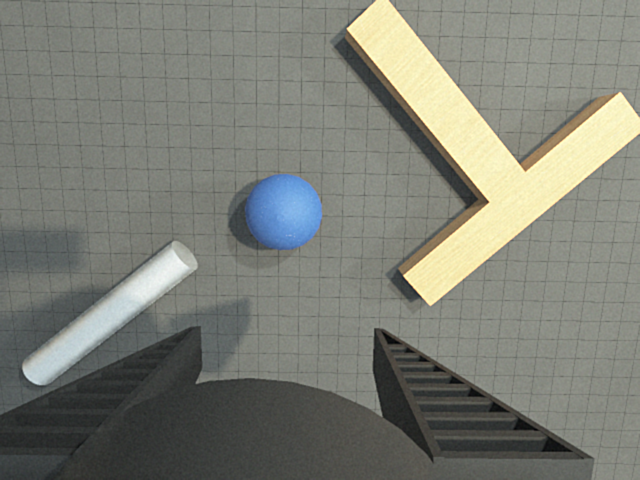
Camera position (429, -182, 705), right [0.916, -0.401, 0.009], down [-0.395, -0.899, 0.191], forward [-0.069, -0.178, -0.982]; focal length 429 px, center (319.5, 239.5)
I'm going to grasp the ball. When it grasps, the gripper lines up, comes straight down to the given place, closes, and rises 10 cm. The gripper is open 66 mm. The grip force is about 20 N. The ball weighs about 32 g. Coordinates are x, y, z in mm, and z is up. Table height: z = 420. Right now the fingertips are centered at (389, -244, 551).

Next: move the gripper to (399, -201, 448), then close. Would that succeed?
Yes.

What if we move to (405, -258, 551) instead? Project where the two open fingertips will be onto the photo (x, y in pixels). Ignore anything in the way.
(253, 363) and (423, 365)

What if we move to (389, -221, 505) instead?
(204, 263) and (342, 265)

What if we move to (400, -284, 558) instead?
(268, 434) and (440, 435)

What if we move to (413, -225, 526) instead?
(247, 263) and (400, 265)
